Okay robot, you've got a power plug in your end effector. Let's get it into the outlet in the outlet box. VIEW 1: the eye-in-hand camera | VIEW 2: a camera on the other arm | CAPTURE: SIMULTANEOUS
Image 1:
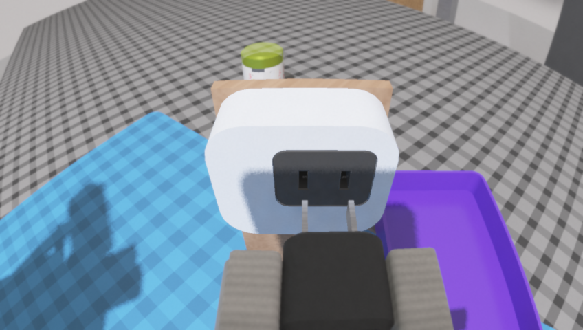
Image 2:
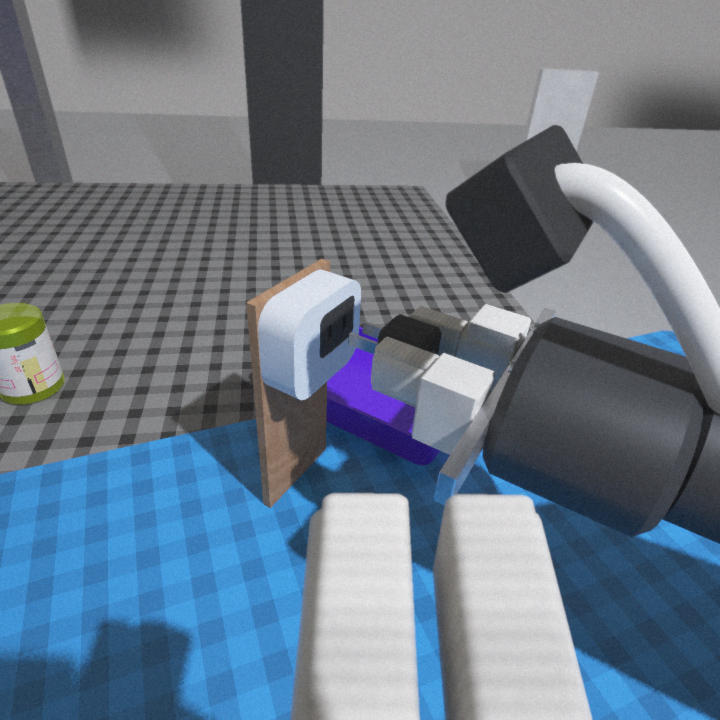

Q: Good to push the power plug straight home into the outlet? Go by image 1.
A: Yes. It's lined up and straight, so slide it straight in.
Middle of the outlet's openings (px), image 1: [324, 180]
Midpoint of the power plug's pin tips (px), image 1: [327, 206]
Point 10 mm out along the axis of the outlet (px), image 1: [325, 206]
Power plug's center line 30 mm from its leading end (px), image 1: [332, 307]
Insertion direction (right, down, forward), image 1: [0.02, -0.69, 0.72]
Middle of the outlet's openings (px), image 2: [337, 326]
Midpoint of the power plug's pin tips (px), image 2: [356, 332]
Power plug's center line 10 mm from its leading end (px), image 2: [374, 339]
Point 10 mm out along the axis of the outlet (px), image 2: [354, 333]
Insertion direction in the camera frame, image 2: [-0.85, -0.34, 0.39]
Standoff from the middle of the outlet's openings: 10.4 mm
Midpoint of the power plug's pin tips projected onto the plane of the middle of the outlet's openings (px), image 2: [338, 325]
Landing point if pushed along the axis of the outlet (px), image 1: [325, 180]

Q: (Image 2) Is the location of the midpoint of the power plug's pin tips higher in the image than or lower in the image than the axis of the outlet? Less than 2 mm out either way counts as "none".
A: none
